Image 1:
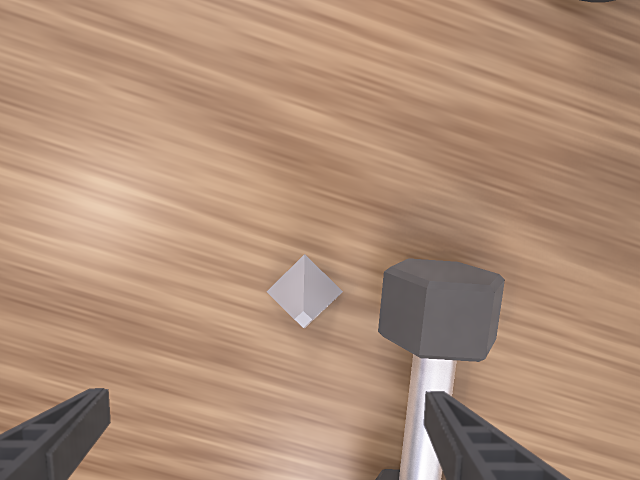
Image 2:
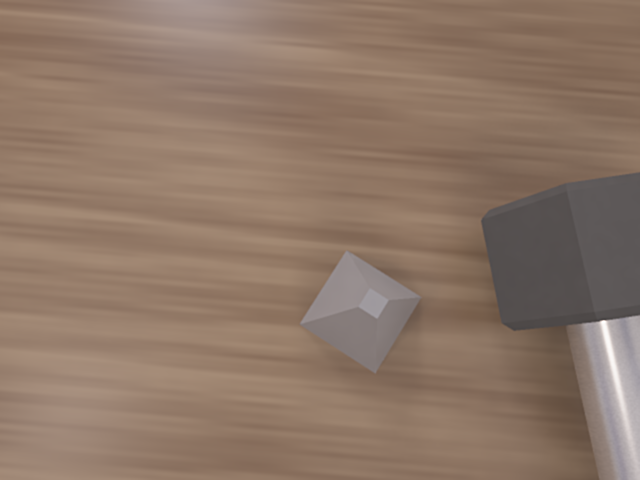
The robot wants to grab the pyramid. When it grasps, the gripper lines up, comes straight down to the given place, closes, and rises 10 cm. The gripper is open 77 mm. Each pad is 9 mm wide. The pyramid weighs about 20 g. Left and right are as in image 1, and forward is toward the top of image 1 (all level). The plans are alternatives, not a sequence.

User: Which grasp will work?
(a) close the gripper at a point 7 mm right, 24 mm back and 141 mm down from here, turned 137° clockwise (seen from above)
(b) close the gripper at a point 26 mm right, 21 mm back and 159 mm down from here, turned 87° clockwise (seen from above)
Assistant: (a)
